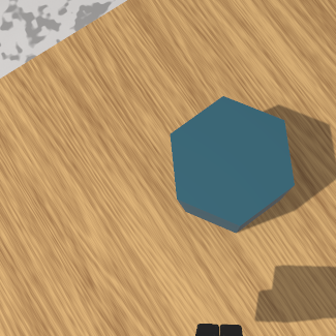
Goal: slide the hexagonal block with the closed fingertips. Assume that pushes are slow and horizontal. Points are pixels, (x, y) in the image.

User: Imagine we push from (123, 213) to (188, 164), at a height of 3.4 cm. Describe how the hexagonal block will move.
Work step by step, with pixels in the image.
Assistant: In the image, it goes mostly right.
The center of mass is at (230, 170). Projected to the push's height, it's at (231, 162).
The push's line passes above the center of mass.
Pushing right, above the center of mass, turns it clockwise.
Answer: It slides, and turns clockwise by about 10° (seen from above).
